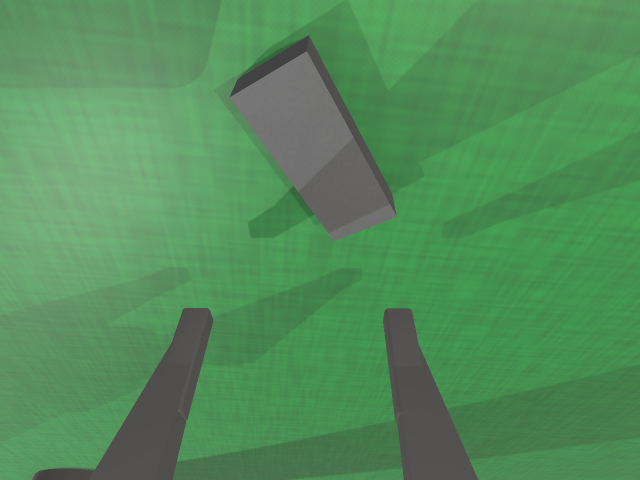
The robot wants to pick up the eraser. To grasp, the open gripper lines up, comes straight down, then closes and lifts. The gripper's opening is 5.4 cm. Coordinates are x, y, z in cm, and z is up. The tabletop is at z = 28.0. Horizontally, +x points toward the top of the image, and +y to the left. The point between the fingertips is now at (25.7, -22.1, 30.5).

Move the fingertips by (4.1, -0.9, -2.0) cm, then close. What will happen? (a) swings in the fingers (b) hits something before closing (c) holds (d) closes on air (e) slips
c
